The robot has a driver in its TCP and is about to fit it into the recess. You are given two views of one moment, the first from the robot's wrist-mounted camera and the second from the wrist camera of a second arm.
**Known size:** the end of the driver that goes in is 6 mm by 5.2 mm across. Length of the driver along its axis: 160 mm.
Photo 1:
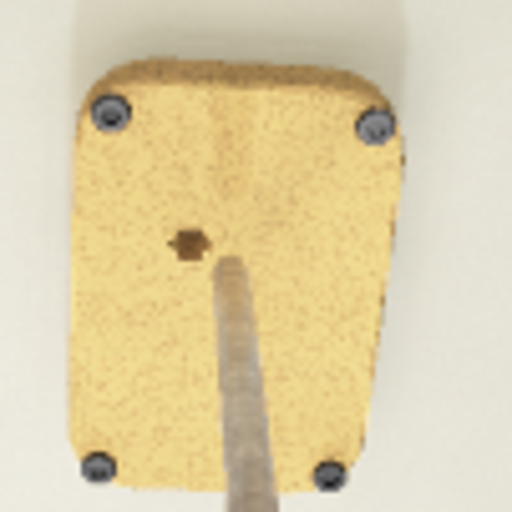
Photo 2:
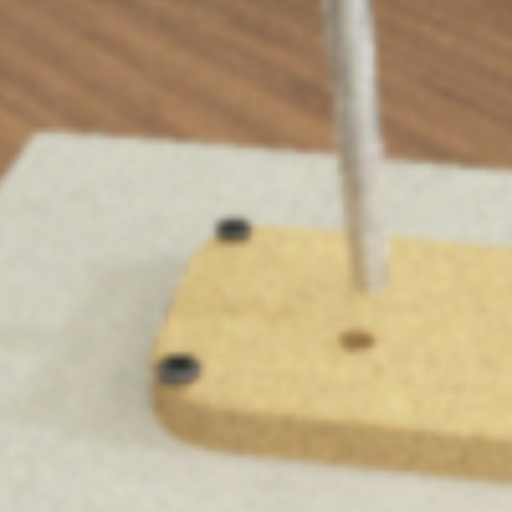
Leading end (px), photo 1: (230, 270)
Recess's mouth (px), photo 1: (190, 244)
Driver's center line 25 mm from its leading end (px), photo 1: (236, 341)
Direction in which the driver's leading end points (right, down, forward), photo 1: [-0.05, -0.40, 0.92]
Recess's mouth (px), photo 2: (353, 338)
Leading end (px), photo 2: (370, 286)
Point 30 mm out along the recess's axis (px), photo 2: (363, 148)
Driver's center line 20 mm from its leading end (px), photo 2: (359, 161)
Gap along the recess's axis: 5.2 mm
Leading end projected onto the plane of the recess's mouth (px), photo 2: (368, 317)
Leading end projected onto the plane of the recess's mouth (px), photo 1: (229, 254)
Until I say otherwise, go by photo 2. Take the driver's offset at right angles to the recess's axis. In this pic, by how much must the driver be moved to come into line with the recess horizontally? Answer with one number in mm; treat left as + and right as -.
+2.0 mm
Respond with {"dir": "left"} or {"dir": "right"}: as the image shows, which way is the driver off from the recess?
{"dir": "right"}
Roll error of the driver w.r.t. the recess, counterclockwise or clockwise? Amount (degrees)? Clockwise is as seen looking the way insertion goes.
Can't tell exactly from this view: somewhere between 17° clockwise and 15° counterclockwise. I'd look again from closer, or from another side.
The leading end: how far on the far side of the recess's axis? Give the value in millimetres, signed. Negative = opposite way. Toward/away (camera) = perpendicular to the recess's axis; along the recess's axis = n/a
6.0
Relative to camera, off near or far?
Far
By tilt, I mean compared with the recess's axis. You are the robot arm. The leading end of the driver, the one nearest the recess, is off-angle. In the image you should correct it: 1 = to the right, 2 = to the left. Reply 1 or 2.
2
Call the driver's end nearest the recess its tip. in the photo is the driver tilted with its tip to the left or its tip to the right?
right
